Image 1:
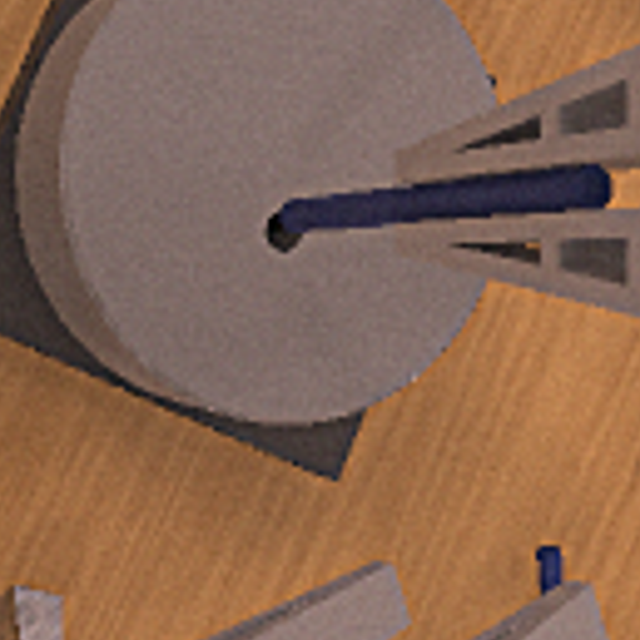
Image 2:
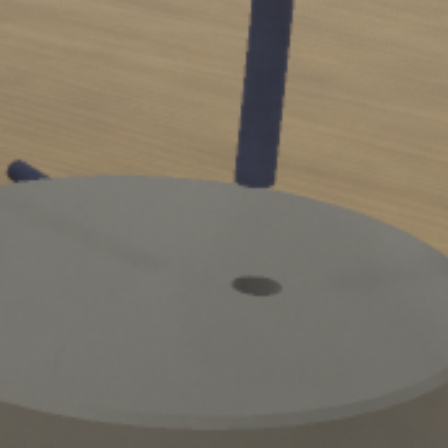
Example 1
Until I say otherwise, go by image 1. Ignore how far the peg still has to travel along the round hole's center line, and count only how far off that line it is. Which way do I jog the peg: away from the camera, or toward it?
away

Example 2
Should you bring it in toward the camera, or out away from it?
Out away from it

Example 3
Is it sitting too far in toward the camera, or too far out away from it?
Too far in toward the camera

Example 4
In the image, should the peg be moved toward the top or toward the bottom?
Bottom

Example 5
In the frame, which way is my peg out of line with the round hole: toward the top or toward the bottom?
top
